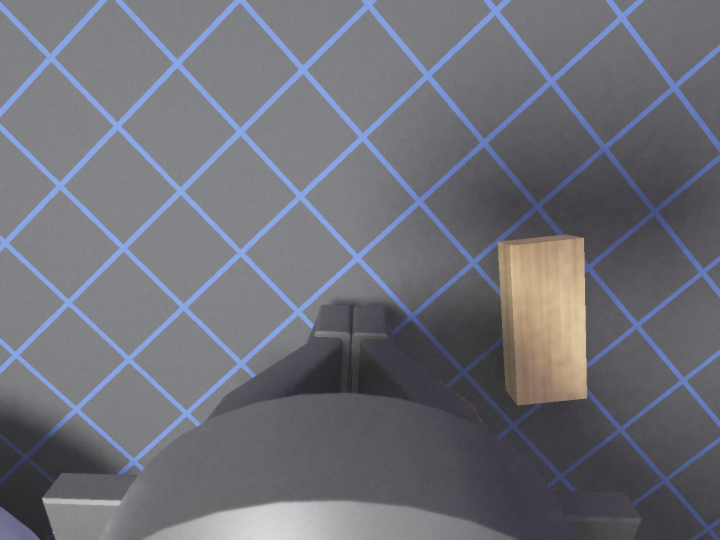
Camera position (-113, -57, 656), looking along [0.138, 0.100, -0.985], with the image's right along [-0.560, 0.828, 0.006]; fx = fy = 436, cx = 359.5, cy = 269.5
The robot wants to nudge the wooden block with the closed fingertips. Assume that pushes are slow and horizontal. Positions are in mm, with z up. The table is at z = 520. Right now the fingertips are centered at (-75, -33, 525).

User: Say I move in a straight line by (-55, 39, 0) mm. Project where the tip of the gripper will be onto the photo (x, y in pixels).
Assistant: (559, 264)

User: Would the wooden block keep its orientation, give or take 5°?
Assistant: No
